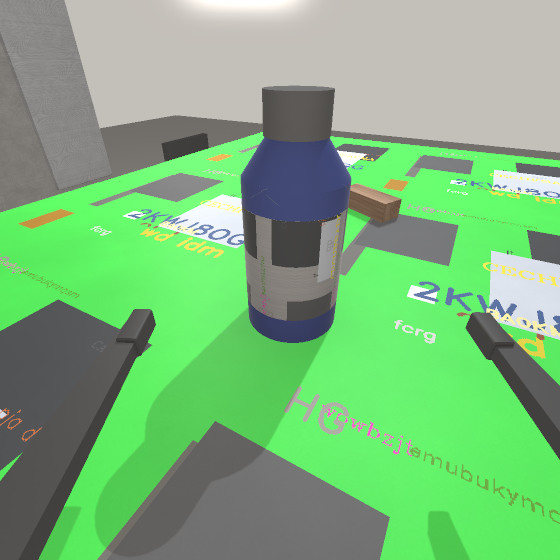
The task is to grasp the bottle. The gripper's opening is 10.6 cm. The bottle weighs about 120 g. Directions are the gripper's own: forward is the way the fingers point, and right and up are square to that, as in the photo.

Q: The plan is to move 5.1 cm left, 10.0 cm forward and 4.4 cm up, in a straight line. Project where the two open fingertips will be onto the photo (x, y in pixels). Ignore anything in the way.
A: (102, 125) and (307, 127)

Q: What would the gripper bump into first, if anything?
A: The bottle

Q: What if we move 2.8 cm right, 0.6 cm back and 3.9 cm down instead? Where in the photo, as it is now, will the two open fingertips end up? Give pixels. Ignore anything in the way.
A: (241, 404) and (513, 407)

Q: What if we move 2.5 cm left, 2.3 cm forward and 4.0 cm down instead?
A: (135, 350) and (363, 352)

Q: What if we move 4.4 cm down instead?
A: (176, 398) and (433, 401)
